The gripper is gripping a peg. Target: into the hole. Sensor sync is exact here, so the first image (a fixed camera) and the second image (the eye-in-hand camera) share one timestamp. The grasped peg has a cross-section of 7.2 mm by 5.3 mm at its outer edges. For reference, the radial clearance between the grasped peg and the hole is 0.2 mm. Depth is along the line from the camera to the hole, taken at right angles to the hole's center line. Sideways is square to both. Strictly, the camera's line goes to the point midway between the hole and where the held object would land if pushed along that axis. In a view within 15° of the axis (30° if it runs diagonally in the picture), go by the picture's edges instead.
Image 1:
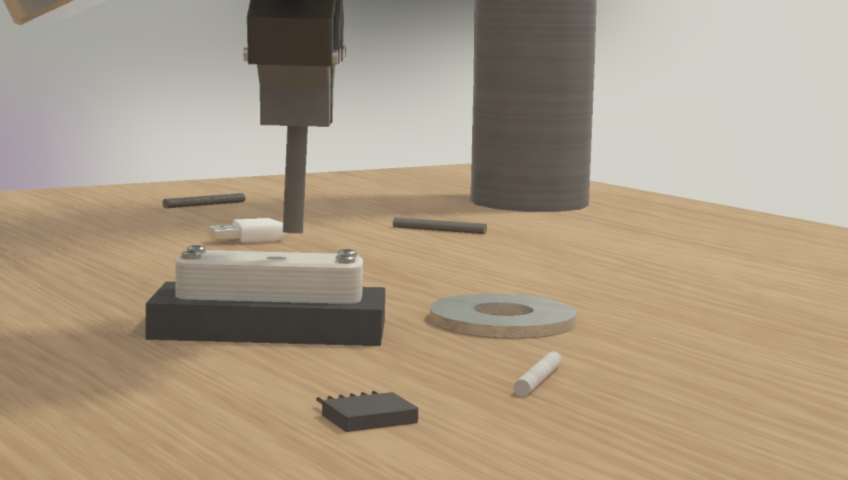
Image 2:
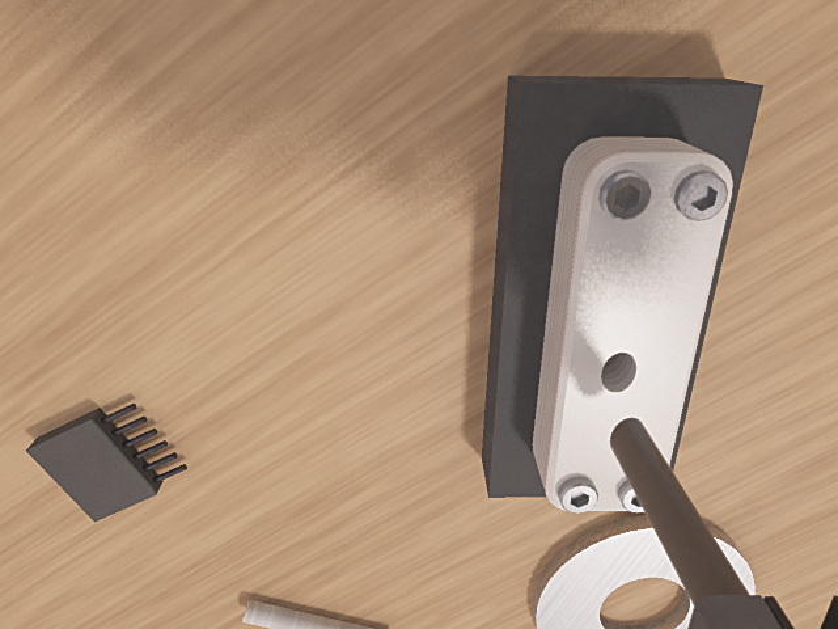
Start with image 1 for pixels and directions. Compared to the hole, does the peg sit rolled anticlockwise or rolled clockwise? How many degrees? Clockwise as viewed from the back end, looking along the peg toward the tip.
0 degrees
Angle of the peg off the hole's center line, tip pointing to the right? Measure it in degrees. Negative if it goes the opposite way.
-2
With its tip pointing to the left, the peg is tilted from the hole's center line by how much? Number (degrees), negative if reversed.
2
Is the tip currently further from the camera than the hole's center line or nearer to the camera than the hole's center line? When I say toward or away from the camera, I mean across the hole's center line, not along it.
Nearer
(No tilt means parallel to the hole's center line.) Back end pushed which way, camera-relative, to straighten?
Toward the camera.
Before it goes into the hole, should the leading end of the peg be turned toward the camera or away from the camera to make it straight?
away
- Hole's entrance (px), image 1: (276, 257)
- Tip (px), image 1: (292, 232)
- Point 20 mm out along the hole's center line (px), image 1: (276, 200)
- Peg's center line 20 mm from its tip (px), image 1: (295, 174)
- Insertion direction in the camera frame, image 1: [-0.03, 0.99, 0.17]
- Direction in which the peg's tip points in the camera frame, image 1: [-0.06, 0.99, 0.13]
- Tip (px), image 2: (627, 436)
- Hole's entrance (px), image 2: (618, 372)
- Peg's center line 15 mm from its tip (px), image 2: (669, 510)
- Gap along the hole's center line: 9.2 mm
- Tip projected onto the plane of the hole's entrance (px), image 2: (609, 402)
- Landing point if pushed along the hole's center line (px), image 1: (292, 258)
